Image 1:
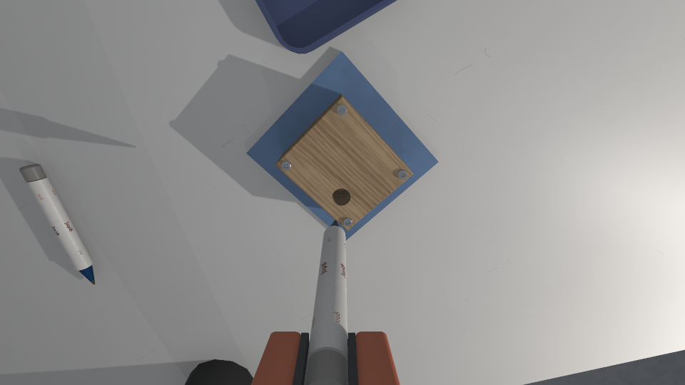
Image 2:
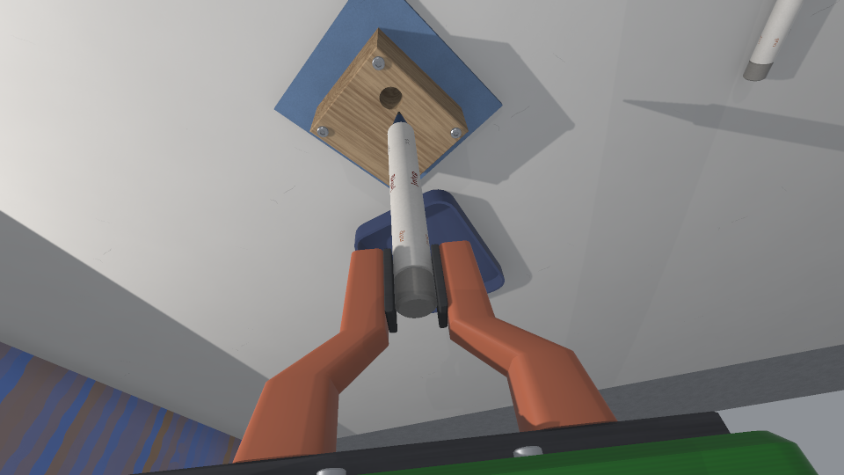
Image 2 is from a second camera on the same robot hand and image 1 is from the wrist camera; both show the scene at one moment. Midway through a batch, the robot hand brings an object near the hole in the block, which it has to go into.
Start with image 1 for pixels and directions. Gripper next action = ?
Swing the object's back end 2.5 degrees away from the camera, pivoting on its leading end. Move the object 4.3 mm right and 4.5 mm towards the camera. Then guide it straight in.
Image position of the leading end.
(335, 220)
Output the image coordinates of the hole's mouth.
(341, 197)
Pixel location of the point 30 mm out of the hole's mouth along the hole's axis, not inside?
(342, 216)
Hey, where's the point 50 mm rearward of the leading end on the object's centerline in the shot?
(332, 267)
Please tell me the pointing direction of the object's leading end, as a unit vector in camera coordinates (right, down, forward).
[0.00, -0.33, 0.94]
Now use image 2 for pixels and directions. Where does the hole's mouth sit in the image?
(391, 98)
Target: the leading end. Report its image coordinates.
(398, 112)
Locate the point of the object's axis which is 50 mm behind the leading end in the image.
(404, 176)
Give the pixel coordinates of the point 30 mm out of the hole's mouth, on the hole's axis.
(391, 125)
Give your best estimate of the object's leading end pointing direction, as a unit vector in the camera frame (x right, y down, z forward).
[-0.09, -0.74, 0.67]
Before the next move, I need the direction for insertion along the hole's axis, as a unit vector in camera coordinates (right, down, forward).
[-0.06, -0.71, 0.70]
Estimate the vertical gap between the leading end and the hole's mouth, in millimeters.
26.8 mm
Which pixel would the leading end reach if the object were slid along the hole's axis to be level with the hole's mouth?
(398, 89)
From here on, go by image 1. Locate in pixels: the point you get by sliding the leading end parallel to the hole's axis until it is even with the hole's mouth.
(335, 203)
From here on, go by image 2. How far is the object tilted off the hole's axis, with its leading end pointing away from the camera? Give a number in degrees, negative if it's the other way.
-2.4
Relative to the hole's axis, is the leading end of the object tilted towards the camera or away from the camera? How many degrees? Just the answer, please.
Towards, 2.4 degrees
